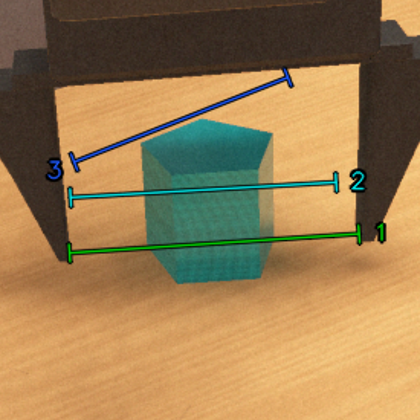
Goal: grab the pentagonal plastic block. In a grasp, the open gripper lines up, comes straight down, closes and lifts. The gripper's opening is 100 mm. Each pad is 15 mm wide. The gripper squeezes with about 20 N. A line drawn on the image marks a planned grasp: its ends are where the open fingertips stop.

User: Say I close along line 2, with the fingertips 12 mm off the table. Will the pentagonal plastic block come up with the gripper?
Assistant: No
